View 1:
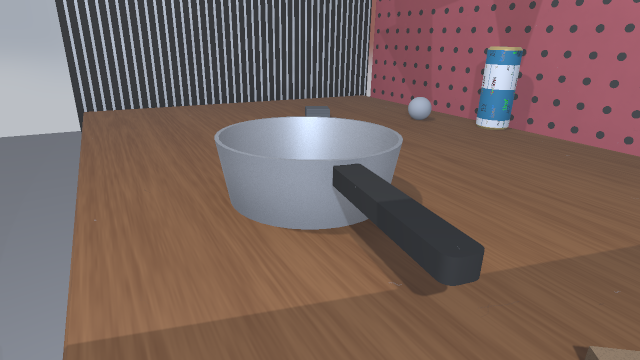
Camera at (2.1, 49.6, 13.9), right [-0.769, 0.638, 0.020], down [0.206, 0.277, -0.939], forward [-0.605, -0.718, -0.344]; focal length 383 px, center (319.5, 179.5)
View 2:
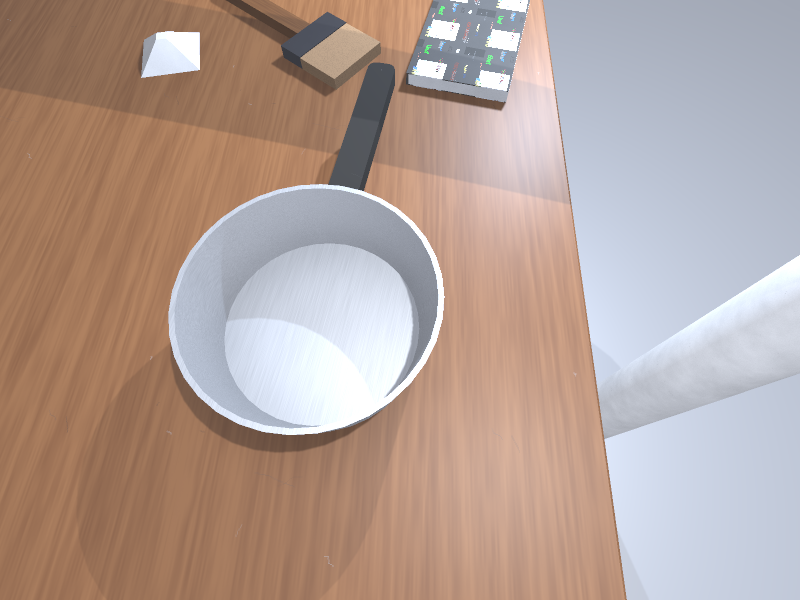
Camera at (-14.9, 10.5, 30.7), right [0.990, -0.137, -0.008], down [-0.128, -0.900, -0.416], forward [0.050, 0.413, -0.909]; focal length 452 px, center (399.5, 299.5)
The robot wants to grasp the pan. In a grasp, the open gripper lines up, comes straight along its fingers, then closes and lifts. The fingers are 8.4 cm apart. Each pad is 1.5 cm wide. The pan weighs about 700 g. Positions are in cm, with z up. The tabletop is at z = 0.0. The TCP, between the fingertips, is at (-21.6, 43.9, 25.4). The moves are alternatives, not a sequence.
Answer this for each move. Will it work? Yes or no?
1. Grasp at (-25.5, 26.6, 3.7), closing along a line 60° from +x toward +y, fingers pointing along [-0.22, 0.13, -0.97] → No
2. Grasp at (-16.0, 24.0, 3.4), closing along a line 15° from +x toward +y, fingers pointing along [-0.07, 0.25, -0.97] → No
